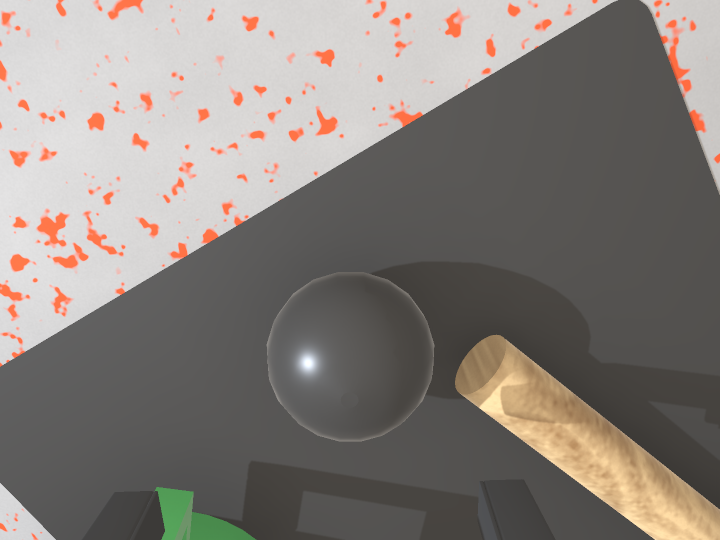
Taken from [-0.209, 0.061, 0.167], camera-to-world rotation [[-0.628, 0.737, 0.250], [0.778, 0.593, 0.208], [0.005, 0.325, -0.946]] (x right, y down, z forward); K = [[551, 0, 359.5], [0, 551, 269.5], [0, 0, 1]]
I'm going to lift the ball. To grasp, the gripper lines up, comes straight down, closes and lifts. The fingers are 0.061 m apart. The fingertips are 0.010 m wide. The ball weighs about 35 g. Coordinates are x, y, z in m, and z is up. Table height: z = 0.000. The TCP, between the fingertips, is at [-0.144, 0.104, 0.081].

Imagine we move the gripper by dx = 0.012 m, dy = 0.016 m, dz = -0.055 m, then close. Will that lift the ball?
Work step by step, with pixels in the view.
Open fingertips: [248, 428] and [453, 422]
Their height above the table: 0.027 m
Way in: clear.
The fingers overlap it by 0.014 m from their tips.
They meet a corner or a slope.
That's too steep for friction to hold.
Answer: No
